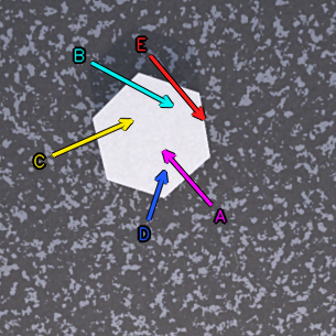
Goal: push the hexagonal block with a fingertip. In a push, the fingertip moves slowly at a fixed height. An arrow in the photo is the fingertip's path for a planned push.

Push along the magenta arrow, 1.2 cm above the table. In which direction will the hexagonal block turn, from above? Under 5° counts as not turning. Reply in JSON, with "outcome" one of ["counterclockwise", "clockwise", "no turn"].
{"outcome": "no turn"}
